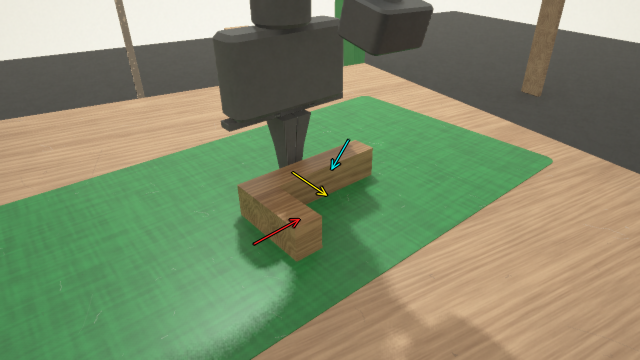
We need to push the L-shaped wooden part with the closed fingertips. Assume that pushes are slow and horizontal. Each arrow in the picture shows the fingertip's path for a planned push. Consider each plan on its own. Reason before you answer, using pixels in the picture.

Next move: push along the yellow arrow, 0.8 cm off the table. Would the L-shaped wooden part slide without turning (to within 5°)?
Center of mass: (304, 190)
Path: (292, 172) to (326, 194)
Looking along the push, its line passes 1.5 cm left of the center of mass.
Pushing on the left turns it clockwise.
Answer: No

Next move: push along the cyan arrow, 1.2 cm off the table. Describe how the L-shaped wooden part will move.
Center of mass: (304, 190)
Path: (348, 140) to (331, 168)
Looking along the push, its line passes 1.1 cm left of the center of mass.
Pushing on the left turns it clockwise.
Answer: It slides, and turns clockwise by about 10° (seen from above).
